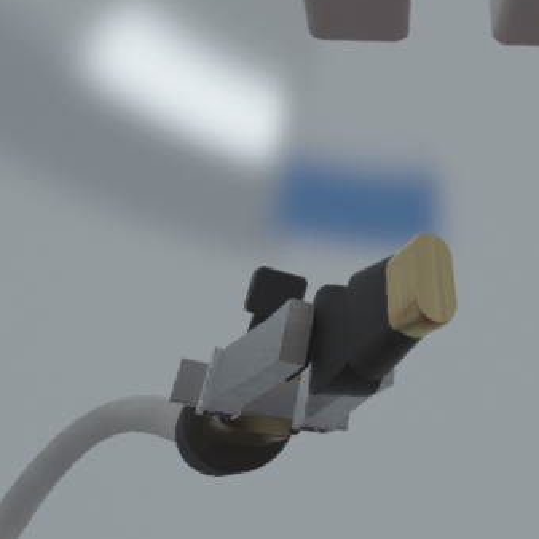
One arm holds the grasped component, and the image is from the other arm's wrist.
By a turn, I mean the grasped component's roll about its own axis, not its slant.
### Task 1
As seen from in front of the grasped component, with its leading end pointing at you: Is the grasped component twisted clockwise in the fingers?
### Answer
no
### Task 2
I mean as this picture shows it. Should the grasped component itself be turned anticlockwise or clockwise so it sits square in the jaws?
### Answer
clockwise
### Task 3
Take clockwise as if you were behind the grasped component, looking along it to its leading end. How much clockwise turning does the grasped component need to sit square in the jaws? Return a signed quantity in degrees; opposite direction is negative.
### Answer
-8
